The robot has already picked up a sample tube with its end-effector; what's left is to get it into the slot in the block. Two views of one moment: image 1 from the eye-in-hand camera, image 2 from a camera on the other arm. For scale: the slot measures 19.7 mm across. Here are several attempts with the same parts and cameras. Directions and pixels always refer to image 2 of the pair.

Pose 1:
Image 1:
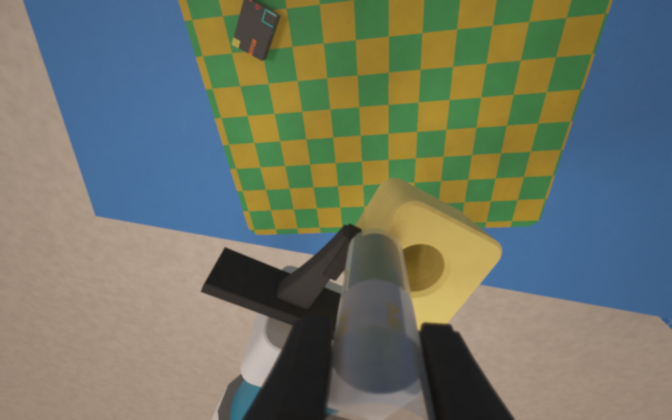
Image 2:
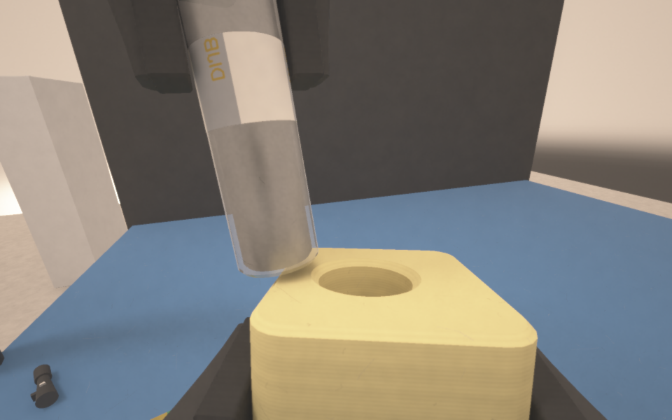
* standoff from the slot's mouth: 0.0018 m

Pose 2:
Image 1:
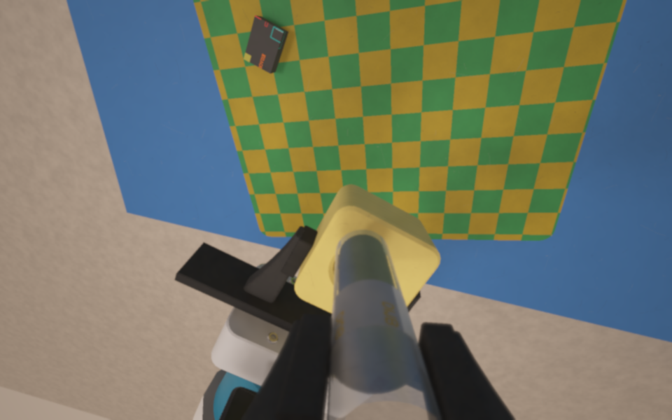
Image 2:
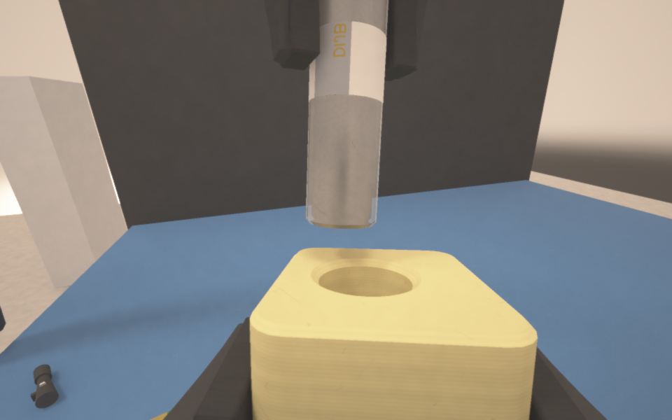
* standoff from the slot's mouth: 0.0088 m

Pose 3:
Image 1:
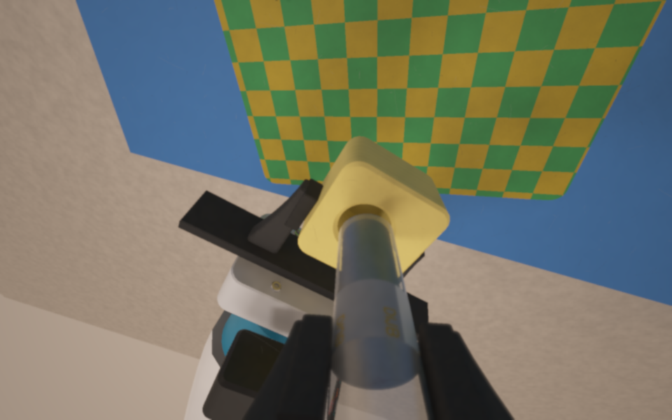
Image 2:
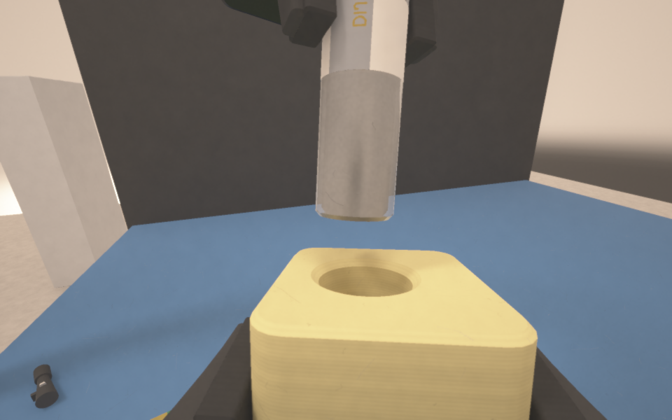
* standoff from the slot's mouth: 0.0115 m

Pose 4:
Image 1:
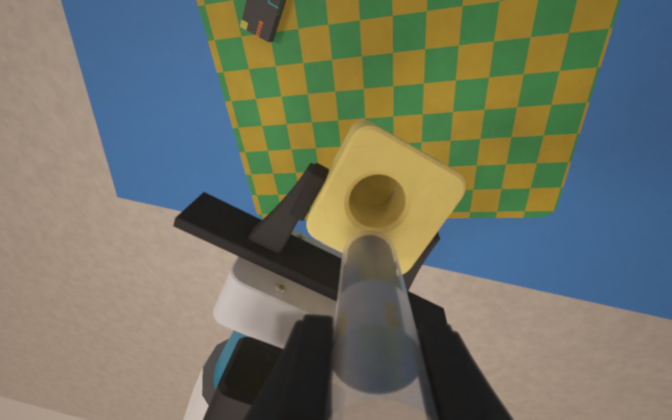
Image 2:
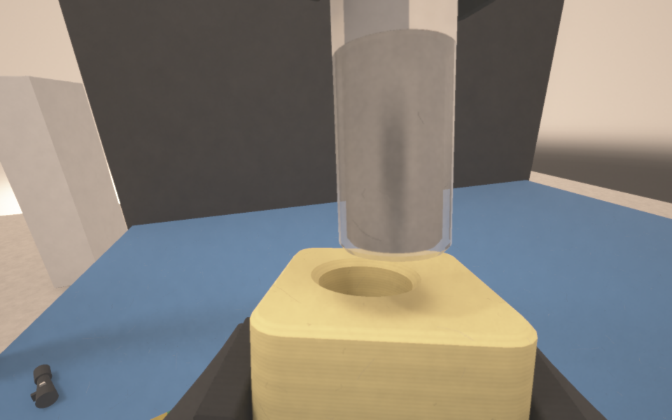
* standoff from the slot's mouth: 0.0096 m
